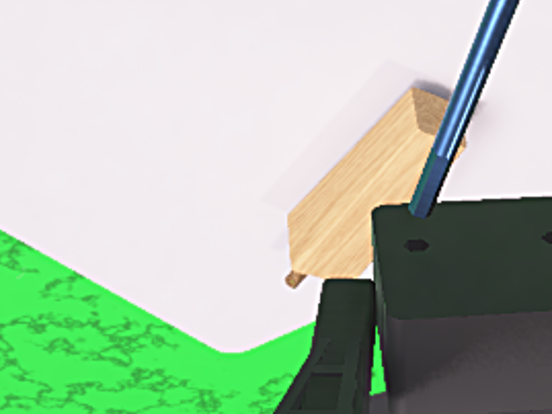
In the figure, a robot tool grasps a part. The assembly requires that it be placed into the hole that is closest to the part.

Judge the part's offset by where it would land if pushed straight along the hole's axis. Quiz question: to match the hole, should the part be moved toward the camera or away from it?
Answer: Away from it
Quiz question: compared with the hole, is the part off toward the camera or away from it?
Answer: Toward it
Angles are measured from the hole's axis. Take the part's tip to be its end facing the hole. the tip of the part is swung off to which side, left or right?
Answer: left
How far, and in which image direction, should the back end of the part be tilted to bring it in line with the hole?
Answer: 18.4° to the left
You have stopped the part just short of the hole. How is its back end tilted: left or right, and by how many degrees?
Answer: Right, 18.4°
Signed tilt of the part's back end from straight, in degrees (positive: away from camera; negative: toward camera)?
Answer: -8.0°
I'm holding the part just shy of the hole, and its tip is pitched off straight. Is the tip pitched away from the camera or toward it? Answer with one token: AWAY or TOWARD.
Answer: AWAY
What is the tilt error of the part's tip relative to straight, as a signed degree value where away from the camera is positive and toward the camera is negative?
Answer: +8.0°
